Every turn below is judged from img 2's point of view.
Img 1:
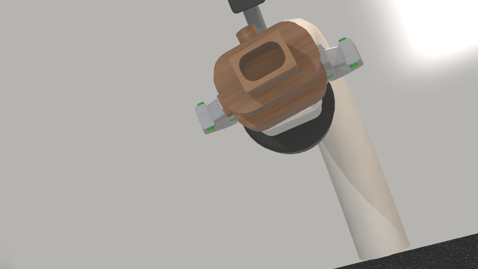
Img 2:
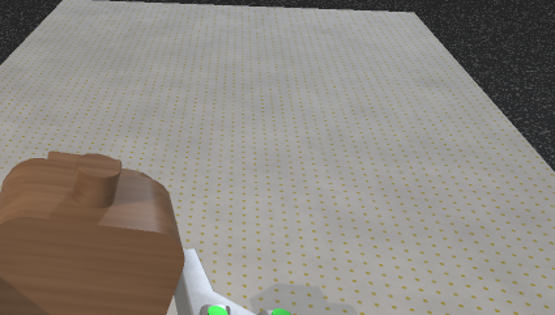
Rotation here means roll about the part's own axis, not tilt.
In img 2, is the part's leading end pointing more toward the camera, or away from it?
away

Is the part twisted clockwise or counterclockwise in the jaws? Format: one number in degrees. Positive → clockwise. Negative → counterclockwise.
5
